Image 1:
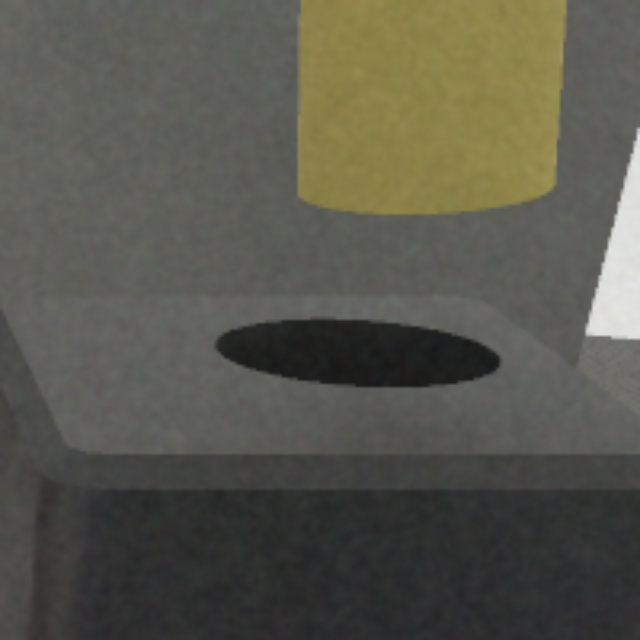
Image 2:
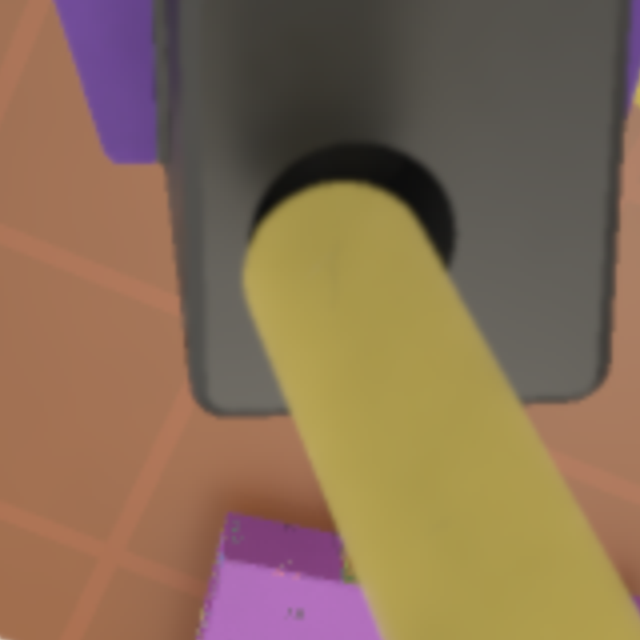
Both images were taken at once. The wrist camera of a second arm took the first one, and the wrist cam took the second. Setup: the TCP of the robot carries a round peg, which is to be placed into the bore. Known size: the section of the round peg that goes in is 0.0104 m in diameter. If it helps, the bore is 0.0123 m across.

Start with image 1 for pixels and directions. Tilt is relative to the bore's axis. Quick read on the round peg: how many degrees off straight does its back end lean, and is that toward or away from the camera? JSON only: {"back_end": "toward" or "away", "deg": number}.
{"back_end": "toward", "deg": 2}

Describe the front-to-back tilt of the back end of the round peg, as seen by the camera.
Leaning toward the camera

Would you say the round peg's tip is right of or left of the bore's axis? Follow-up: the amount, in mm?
Right, 2 mm

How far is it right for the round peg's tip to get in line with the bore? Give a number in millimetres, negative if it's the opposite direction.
-2

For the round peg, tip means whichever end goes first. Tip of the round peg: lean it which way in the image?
Left

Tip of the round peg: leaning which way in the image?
Right

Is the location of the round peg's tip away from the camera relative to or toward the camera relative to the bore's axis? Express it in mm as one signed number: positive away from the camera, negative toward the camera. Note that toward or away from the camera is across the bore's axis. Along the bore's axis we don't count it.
-1

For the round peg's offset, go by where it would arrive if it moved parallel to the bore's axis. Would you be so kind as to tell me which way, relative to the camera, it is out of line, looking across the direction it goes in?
Toward the camera

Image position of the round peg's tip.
(423, 186)

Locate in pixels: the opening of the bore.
(356, 351)

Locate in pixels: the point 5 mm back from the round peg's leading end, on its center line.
(428, 64)

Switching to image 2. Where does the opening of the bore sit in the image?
(352, 240)

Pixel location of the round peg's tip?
(336, 271)

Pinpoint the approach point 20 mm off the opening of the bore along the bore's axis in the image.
(391, 390)

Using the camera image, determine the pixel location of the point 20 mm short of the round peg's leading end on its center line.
(410, 426)

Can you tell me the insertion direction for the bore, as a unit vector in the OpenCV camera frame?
[-0.01, -0.51, 0.86]

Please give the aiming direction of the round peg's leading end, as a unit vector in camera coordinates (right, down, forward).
[-0.10, -0.49, 0.87]

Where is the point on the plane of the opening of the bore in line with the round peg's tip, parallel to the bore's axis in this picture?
(323, 220)

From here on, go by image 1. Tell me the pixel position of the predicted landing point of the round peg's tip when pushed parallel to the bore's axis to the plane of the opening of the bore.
(402, 358)
